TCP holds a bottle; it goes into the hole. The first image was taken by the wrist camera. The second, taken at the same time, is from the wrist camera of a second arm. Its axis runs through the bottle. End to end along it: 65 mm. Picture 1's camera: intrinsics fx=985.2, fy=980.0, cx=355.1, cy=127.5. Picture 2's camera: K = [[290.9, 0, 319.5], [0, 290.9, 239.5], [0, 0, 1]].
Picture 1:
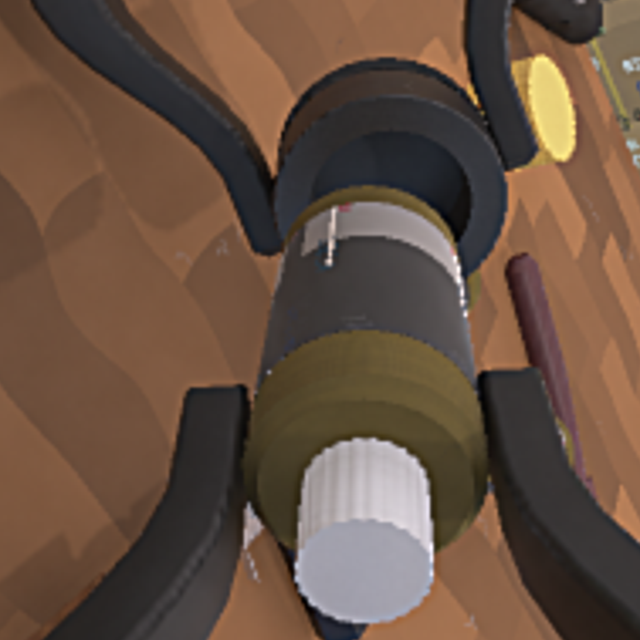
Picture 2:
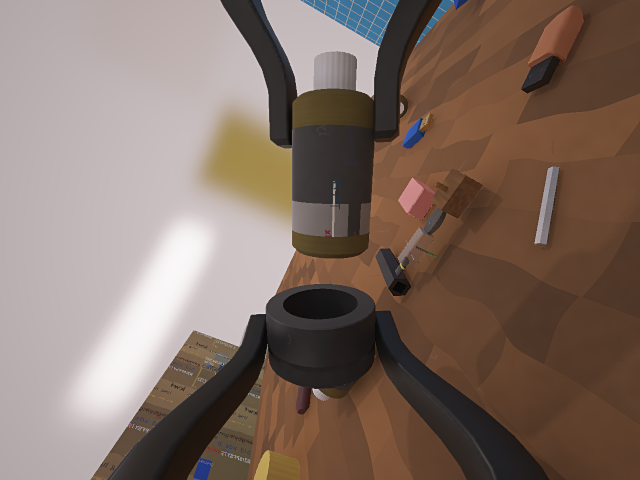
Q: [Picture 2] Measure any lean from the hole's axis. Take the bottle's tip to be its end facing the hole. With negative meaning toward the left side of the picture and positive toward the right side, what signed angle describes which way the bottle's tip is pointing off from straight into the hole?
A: -3°

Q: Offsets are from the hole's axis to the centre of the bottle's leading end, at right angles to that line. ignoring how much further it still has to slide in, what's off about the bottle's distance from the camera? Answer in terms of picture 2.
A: it's too close

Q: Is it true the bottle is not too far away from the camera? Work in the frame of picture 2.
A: Yes
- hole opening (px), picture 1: [390, 205]
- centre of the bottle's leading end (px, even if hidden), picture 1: [369, 259]
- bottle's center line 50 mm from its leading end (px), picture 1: [365, 472]
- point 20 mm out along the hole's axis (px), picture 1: [398, 258]
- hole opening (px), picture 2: [320, 302]
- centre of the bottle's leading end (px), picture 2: [329, 249]
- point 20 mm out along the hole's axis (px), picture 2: [319, 253]
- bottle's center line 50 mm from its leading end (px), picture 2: [334, 107]
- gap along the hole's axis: 22 mm
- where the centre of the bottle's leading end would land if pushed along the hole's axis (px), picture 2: [331, 304]
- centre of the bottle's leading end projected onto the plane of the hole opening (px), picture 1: [364, 200]
